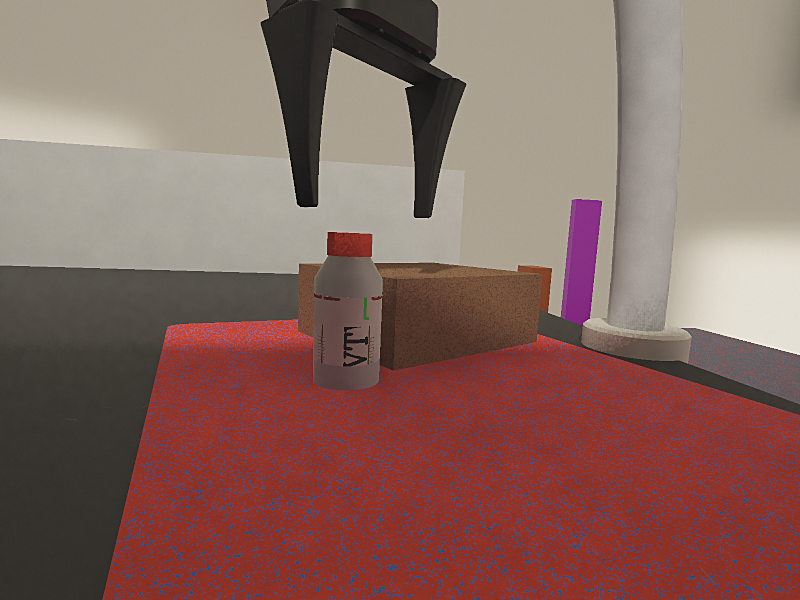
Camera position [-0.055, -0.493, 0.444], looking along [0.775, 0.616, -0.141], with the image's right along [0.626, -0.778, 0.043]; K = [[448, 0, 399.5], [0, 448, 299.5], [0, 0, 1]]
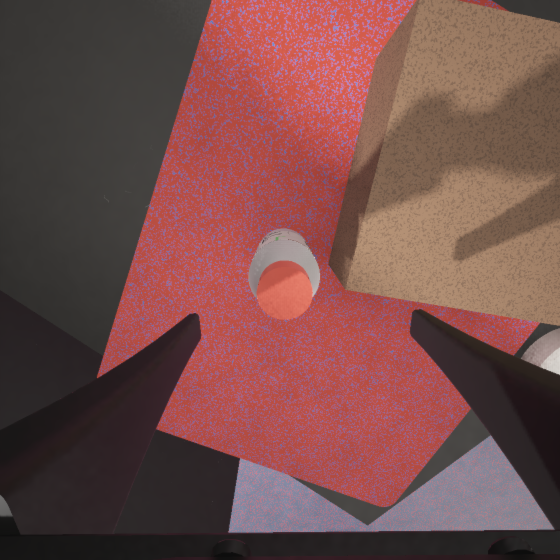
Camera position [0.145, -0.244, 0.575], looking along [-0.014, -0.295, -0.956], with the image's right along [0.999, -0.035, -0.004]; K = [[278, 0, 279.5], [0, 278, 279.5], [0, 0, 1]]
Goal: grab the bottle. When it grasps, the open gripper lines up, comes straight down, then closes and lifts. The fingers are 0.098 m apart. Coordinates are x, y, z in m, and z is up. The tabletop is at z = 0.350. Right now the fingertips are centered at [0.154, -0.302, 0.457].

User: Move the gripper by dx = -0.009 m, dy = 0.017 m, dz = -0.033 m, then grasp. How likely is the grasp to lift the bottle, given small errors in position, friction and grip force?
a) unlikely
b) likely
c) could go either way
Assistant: c

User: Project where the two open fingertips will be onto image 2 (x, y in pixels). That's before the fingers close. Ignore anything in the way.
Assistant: [197, 271] and [372, 268]

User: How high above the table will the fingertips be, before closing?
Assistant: 0.074 m

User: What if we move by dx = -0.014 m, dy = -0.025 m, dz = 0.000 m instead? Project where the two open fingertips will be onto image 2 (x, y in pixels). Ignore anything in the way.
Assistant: [178, 372] and [377, 369]

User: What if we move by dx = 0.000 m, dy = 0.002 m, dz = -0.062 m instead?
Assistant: [225, 281] and [370, 279]
